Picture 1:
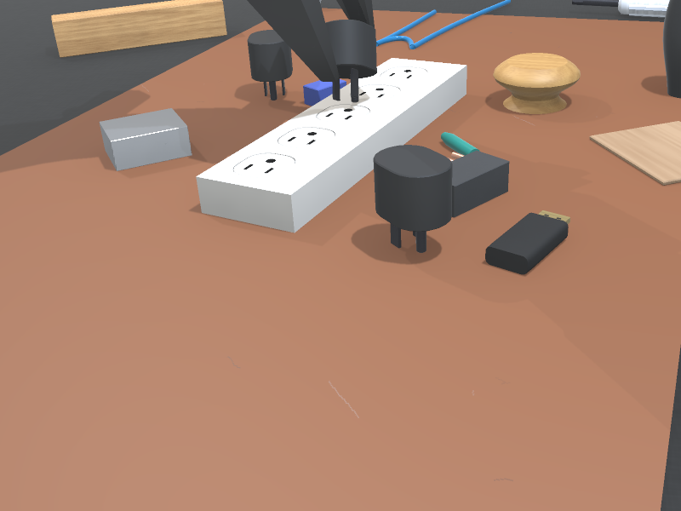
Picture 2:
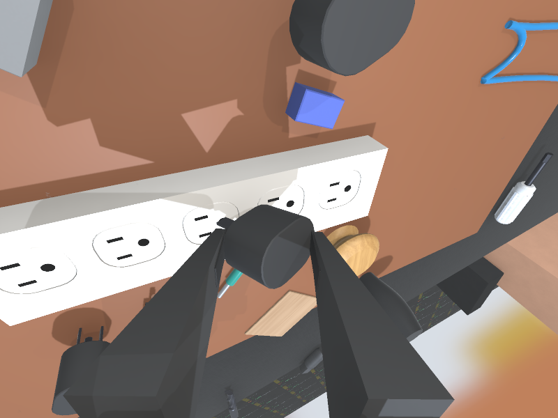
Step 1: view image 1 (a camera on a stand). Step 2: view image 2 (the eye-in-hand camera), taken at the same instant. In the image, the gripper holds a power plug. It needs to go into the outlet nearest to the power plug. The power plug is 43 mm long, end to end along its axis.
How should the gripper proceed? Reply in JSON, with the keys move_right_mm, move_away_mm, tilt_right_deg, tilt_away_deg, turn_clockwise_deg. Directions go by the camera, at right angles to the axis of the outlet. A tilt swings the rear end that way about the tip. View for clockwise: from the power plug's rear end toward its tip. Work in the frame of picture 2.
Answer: {"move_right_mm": -8.8, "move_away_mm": -1.2, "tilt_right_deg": -28, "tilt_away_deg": 11, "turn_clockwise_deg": 0}
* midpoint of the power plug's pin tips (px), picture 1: [350, 100]
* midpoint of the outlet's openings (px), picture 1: [343, 113]
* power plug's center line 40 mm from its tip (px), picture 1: [348, 33]
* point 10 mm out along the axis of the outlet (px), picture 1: [342, 96]
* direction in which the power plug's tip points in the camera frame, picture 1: [0.03, 1.00, -0.01]
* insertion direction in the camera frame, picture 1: [0.05, 0.87, 0.49]
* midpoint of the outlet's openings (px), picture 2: [212, 224]
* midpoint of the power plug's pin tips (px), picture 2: [230, 226]
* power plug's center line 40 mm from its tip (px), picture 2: [286, 250]
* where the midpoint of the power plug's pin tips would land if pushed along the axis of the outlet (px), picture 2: [228, 220]
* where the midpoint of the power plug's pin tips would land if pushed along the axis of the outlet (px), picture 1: [350, 108]

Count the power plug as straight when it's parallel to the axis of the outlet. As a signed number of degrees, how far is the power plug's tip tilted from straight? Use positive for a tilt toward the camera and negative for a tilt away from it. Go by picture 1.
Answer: +30°

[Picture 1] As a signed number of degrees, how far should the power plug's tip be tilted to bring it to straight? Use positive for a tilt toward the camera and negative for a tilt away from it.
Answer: -30°

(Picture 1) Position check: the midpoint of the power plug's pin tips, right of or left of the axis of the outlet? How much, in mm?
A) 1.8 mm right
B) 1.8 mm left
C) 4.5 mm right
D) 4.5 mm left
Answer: C

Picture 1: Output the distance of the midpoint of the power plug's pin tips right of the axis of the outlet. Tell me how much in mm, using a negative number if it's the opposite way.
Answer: 4.5
